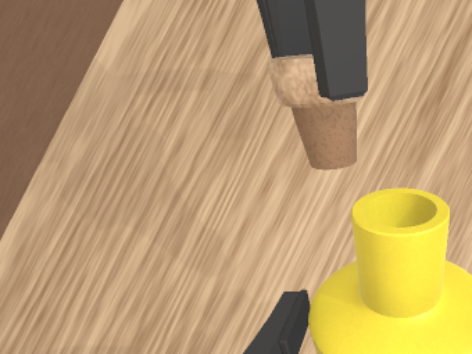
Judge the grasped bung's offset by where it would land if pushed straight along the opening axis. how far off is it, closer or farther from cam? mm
farther, 29 mm

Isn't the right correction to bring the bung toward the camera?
Yes

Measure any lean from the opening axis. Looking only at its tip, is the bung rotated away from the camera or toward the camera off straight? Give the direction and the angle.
Toward the camera, 4°

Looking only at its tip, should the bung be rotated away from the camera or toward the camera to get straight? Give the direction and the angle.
Away from the camera, 4°

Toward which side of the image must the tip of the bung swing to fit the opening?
Left

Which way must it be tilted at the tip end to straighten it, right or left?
left

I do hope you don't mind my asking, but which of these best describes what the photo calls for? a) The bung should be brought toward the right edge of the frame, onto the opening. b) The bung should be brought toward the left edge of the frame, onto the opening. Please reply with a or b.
a
